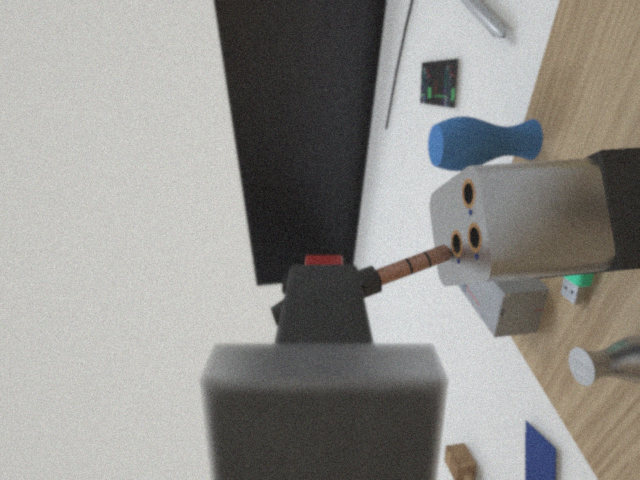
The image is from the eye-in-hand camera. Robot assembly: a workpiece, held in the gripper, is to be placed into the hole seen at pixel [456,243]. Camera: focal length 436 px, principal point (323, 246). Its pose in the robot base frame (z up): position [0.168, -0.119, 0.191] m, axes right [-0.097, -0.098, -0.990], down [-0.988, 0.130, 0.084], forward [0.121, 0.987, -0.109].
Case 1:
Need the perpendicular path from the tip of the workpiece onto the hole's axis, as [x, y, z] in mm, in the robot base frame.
[2.0, -6.7, 0.0]

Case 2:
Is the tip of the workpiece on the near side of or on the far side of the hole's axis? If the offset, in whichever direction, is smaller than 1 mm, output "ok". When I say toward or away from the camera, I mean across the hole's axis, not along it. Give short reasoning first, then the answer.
Tip at (448, 251), hole at (456, 243)
Gap along the axis ≈ 0.7 mm
Pushed straight in, it lands at (450, 251)
Its miss has a component of 7.1 px to the far side
Scale that way ≈ 1.08 px/mm
Offset = 7.1 / 1.08 = 6.6 mm
Final answer: far side

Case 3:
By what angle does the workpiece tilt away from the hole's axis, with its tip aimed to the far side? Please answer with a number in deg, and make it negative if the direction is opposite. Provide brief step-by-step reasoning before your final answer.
If it were straight, the workpiece would be seen about 68° from end-on
It's seen about 67° from end-on
Its back end leans 68 - 67 = 1° to the near side, so its tip points to the far side
Final answer: 1

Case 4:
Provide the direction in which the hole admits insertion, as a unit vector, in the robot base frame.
[0.00, 0.00, -1.00]

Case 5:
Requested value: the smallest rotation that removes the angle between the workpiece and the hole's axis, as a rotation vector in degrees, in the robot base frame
[-1, 15, 0]

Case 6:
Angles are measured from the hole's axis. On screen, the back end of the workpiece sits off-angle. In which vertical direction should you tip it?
Up

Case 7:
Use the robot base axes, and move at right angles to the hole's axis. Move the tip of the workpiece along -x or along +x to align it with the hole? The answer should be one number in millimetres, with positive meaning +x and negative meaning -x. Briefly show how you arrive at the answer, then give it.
Move toward the bottom of the picture ≈ -2.6 mm, along [-1.00, 0.09, 0.00]
Move to the far side ≈ -6.5 mm, along [0.09, 1.00, 0.00]
x: -2.6 × -1.0 + -6.5 × 0.09 = 2.0 mm
Final answer: 2.0

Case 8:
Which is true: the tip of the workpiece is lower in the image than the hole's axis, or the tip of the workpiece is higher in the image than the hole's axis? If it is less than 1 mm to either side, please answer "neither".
lower

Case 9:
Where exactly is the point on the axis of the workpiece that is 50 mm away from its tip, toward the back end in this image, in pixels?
(325, 297)

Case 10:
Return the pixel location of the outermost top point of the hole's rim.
(455, 233)

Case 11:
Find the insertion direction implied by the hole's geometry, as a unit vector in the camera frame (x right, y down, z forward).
[0.99, -0.08, 0.11]

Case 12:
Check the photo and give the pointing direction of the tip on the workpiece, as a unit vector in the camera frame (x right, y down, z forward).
[0.93, -0.33, 0.15]
